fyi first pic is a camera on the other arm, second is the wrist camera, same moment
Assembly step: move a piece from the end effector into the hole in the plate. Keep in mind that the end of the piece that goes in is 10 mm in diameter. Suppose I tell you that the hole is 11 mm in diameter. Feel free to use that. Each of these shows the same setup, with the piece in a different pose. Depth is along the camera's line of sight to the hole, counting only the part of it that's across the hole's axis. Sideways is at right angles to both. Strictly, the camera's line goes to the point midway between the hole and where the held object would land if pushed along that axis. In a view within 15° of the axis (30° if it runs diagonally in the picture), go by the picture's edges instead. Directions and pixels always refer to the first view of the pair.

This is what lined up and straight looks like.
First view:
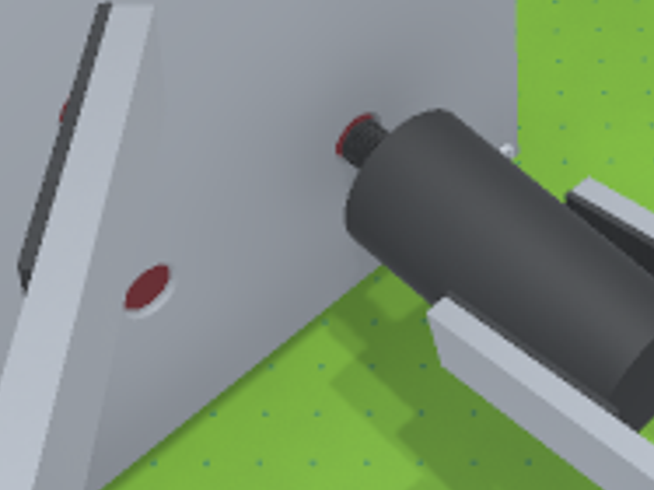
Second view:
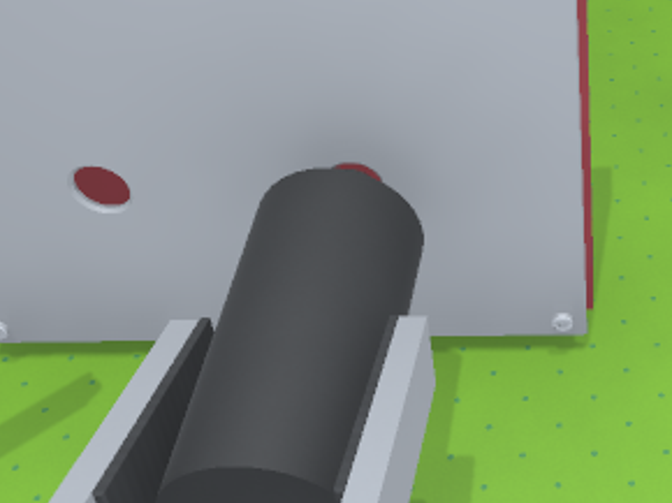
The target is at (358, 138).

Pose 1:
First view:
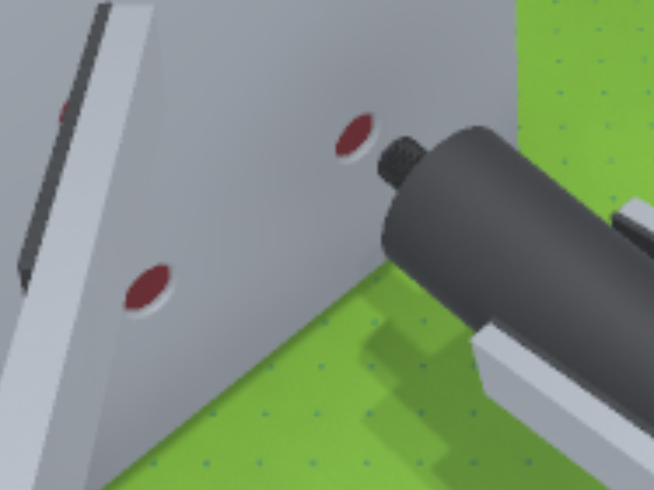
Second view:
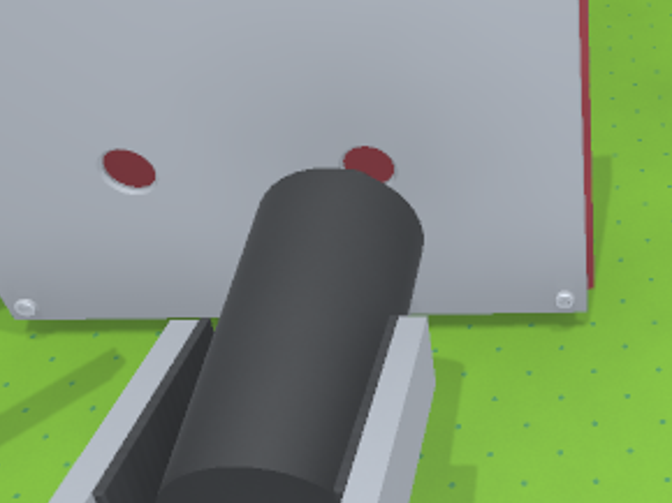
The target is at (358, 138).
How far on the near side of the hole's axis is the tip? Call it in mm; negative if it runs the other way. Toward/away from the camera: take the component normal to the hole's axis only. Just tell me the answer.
+3.9
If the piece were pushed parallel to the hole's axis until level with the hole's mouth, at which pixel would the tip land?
(356, 124)
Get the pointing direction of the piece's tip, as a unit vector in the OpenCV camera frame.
[-0.68, -0.46, 0.57]

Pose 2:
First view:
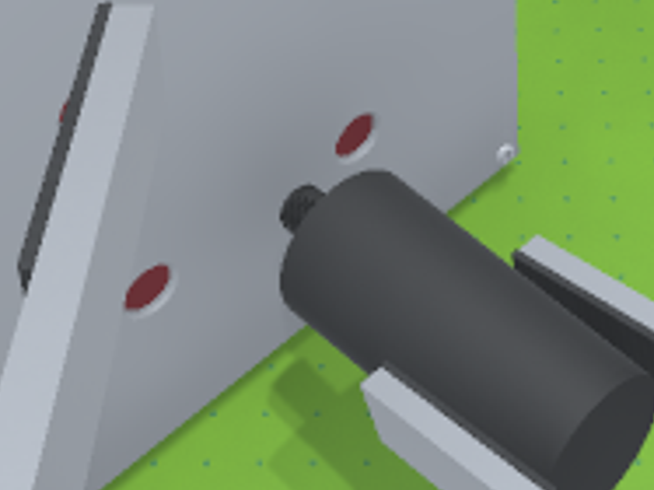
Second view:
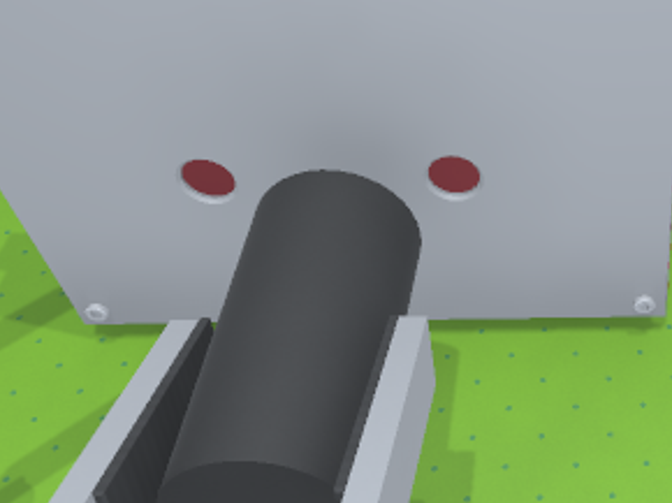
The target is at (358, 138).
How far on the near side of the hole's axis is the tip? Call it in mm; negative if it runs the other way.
+9.9
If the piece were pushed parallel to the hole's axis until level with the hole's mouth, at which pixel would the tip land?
(280, 188)
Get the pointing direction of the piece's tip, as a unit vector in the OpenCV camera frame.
[-0.68, -0.39, 0.61]
